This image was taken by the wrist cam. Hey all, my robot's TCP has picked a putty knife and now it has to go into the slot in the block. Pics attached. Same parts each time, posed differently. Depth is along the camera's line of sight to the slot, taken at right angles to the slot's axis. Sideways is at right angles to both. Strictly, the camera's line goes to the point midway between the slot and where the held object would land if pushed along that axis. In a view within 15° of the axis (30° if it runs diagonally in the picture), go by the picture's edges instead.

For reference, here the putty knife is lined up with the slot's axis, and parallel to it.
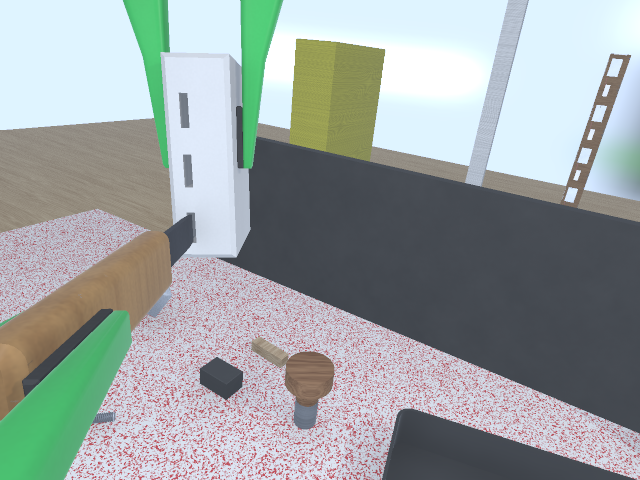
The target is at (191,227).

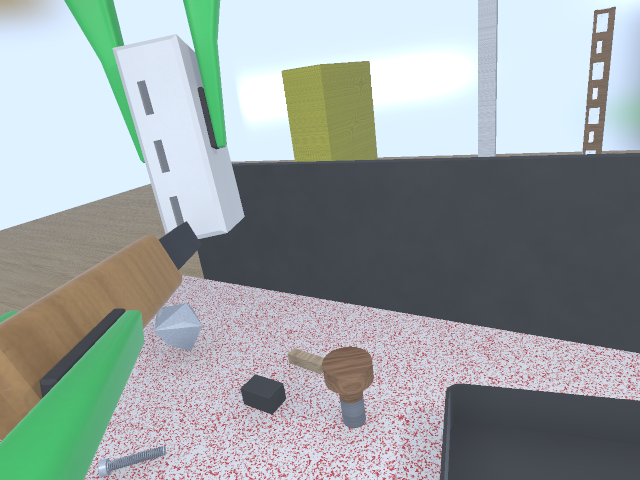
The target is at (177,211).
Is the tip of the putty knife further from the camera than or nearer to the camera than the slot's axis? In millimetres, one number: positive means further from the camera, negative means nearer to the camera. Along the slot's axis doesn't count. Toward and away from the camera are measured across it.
-2.0
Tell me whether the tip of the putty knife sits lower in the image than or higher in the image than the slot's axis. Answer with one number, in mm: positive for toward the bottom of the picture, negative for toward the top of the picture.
9.6
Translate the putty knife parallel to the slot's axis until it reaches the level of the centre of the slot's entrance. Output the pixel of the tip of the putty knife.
(195,232)
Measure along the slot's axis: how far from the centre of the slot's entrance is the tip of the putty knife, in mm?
2.9 mm

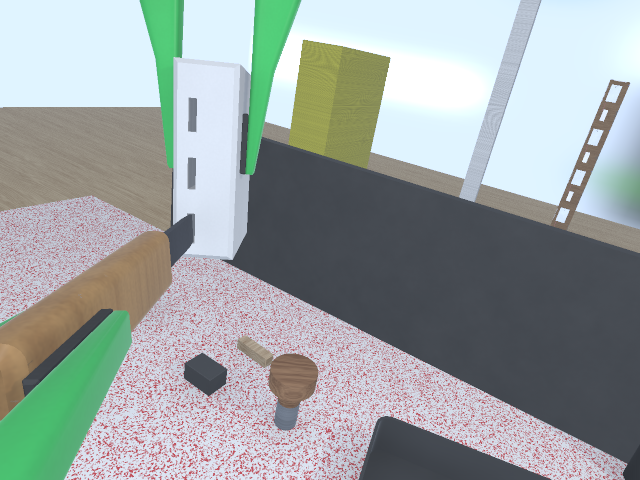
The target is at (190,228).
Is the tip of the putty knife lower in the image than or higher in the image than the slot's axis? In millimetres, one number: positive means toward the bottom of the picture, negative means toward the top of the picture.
-1.2
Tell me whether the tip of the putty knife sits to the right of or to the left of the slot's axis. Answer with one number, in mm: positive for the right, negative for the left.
1.4
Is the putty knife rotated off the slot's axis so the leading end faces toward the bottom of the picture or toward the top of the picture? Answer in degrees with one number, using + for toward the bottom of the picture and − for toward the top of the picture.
0.0
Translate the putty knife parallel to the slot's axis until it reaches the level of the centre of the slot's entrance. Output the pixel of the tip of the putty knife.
(194,225)
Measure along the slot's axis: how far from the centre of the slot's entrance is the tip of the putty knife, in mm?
4.4 mm

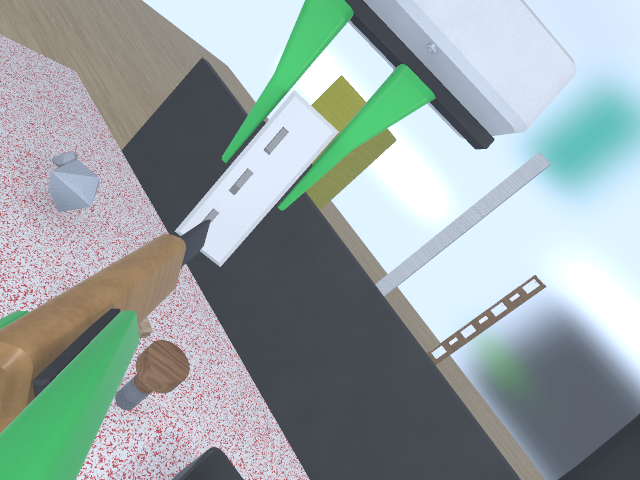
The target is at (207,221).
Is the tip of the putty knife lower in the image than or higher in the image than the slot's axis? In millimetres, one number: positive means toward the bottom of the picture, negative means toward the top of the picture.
2.0
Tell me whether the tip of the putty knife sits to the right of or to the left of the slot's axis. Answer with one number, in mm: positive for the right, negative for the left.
1.5
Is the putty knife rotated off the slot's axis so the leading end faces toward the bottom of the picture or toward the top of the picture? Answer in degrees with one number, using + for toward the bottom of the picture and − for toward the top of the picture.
0.3
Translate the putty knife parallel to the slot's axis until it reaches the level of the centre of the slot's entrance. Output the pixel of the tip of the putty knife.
(211,226)
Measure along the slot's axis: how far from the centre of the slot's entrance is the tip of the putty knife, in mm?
10.9 mm

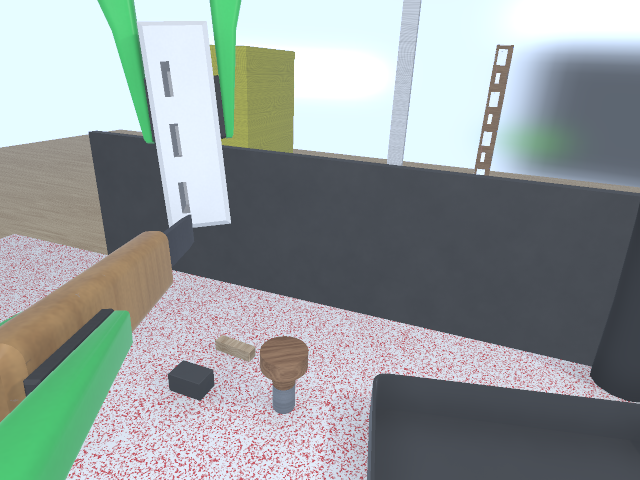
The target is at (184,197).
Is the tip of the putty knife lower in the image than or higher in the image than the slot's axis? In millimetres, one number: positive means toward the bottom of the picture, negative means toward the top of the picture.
10.6
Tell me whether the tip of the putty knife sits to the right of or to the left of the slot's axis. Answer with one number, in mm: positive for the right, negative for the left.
2.0
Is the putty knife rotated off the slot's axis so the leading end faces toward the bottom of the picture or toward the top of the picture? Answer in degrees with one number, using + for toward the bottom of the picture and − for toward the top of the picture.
-1.3
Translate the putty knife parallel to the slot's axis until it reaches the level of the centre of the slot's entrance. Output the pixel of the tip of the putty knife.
(192,225)
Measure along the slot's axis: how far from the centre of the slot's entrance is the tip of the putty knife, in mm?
Hard to tell when looking along the axis: probably 0 to 8 mm. A side view would help.

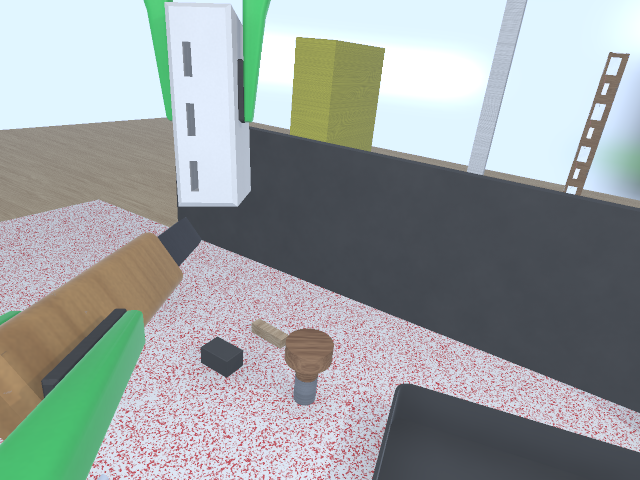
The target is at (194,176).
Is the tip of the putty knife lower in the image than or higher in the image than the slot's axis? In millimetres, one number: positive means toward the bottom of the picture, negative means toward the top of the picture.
18.1
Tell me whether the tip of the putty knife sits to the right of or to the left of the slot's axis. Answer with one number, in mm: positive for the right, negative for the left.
0.6
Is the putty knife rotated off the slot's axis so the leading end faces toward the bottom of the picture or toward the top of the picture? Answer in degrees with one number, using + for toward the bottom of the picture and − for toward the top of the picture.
0.0
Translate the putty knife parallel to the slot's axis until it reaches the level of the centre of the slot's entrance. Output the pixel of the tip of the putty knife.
(199,223)
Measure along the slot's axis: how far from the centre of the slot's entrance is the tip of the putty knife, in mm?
Hard to tell when looking along the axis: probably 0 to 14 mm. A side view would help.

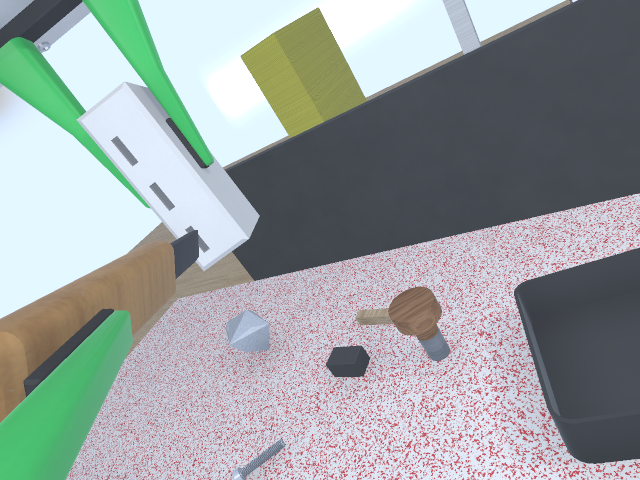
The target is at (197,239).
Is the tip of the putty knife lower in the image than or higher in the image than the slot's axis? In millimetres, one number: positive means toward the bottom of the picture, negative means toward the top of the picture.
-0.6
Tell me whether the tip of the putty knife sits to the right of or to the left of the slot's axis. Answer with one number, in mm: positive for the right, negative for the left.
1.9
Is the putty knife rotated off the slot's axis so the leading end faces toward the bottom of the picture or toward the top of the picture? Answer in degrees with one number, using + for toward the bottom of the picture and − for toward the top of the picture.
4.0
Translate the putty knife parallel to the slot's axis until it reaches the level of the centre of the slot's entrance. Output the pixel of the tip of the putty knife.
(202,237)
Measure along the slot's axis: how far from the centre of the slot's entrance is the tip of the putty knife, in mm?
8.4 mm
